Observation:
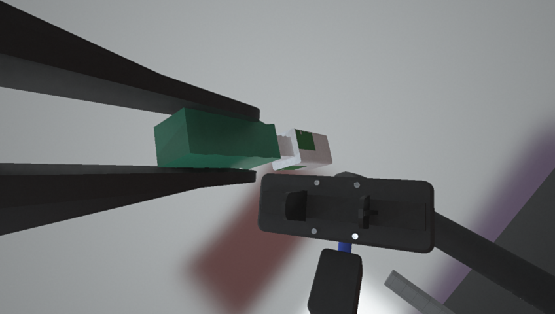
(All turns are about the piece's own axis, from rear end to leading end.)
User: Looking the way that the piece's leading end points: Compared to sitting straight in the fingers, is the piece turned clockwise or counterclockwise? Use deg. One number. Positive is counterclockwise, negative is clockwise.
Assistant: 17
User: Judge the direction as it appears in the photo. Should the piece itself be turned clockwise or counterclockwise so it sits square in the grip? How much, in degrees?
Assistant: 17 degrees clockwise
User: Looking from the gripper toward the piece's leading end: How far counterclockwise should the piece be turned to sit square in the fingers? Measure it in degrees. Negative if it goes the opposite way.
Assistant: -17
